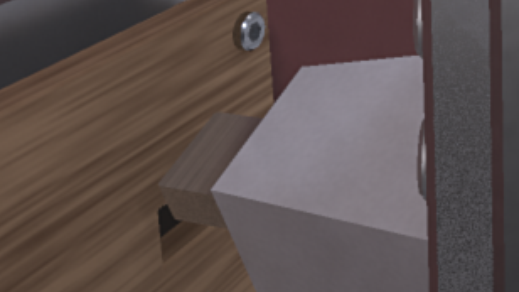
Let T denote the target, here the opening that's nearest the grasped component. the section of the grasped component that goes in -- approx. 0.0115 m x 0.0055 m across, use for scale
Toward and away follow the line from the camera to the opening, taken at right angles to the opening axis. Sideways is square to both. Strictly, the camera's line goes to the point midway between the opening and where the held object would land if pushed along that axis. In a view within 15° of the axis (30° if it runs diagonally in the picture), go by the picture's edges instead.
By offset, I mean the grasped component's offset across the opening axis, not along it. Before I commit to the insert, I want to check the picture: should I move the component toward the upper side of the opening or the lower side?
Move it toward the lower side in the picture.
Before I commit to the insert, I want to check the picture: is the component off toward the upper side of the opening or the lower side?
It's off toward the upper side in the picture.
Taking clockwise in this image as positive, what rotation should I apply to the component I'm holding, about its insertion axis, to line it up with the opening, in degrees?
+20°
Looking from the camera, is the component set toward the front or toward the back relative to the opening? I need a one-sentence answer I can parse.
It is set toward the front.
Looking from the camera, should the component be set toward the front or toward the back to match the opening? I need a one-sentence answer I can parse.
It should be set toward the back.
